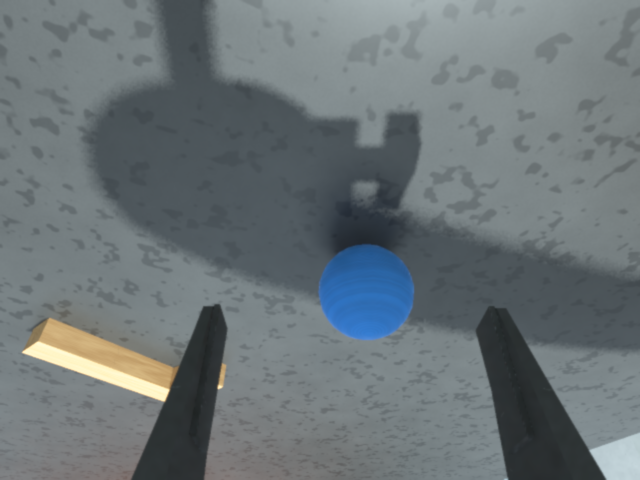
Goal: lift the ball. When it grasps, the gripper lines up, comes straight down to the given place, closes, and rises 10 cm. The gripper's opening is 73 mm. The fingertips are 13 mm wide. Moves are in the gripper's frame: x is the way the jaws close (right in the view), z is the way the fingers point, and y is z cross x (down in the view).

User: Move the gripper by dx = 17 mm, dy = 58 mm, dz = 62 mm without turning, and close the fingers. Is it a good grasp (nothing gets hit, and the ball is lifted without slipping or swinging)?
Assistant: Yes.
